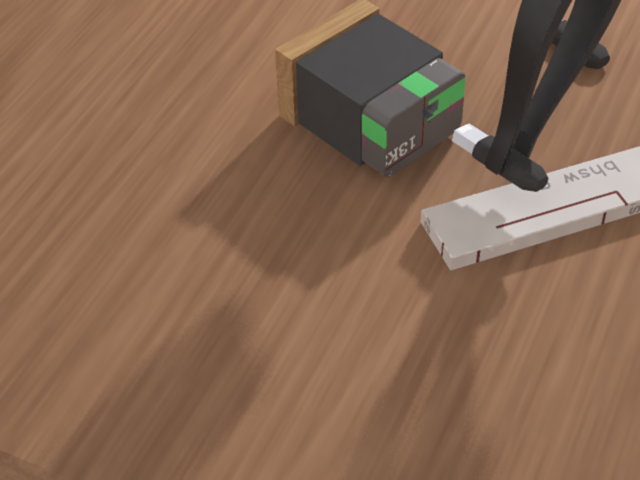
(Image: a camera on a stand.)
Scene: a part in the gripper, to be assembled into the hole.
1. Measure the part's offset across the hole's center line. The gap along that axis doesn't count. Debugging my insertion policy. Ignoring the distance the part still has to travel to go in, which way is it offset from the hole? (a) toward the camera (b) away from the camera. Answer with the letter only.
b

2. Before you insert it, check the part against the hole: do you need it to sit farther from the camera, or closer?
Closer

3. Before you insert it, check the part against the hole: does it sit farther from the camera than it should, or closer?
Farther

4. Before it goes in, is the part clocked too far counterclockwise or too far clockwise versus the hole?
clockwise

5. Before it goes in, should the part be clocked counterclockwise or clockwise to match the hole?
counterclockwise

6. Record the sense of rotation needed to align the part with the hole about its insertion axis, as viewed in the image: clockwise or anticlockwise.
anticlockwise

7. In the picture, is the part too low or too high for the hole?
It's too low in the picture.

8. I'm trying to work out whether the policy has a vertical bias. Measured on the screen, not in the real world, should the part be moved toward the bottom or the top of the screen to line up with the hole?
Top

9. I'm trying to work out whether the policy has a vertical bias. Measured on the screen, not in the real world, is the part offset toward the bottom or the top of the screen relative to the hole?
Bottom
